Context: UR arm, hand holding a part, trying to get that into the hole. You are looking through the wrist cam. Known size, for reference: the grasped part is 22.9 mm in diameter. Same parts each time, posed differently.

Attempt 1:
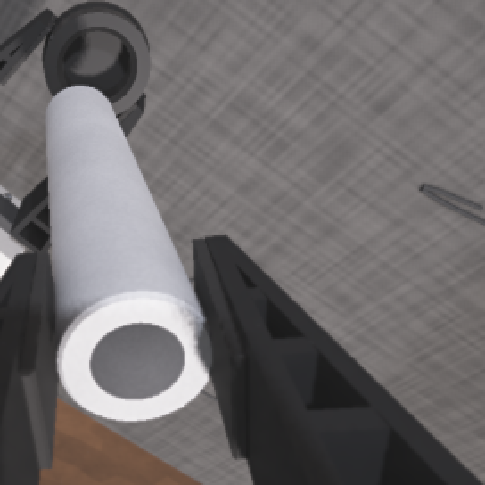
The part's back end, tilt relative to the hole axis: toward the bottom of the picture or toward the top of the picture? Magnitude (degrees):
Up, 1°

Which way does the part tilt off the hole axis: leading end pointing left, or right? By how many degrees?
Left, 4°

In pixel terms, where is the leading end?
(79, 119)

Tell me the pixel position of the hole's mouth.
(97, 67)

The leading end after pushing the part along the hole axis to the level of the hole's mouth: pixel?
(79, 103)

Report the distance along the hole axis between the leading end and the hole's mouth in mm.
Unclear from nearly end-on: roughly 12 to 34 mm. A side view would settle it.

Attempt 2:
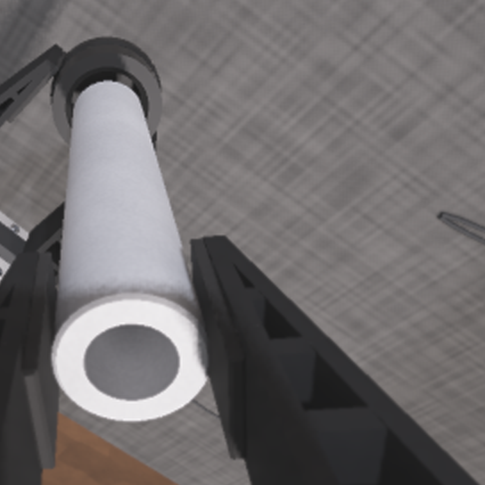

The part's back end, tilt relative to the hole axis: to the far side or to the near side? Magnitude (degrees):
0°

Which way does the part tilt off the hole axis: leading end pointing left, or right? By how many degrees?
0°

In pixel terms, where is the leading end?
(107, 115)

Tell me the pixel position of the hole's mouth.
(106, 108)

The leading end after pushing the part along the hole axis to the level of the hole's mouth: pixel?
(106, 108)

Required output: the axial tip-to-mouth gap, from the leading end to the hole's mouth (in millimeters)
8 mm

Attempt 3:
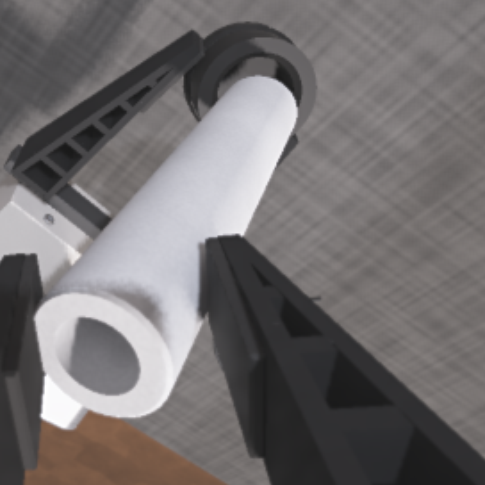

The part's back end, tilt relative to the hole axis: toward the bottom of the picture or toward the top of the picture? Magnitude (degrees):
Down, 2°

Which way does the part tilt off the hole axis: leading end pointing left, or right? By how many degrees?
Right, 25°

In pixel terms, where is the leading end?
(257, 112)

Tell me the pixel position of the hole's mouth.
(256, 96)

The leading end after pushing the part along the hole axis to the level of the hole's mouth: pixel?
(248, 102)

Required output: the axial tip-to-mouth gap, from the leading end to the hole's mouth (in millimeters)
12 mm

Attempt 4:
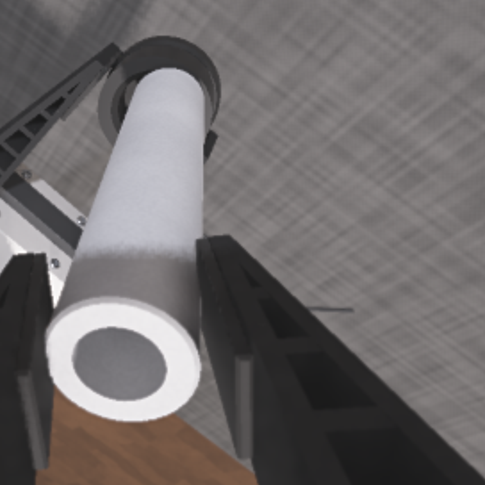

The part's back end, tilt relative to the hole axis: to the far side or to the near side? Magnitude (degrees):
Near side, 2°

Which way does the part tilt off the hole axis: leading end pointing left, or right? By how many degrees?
Left, 4°

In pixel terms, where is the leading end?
(167, 103)

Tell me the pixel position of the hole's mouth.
(153, 112)

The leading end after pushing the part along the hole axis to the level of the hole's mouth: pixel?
(168, 101)

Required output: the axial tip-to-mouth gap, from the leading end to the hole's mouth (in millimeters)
2 mm
